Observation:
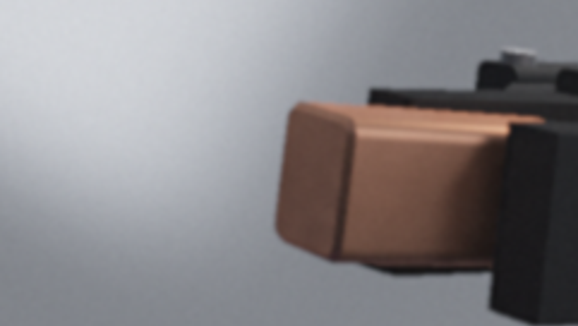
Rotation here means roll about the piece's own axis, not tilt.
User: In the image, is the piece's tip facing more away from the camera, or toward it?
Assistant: Toward

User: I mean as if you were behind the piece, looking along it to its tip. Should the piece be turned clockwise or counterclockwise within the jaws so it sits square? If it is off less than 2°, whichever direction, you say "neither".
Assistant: neither
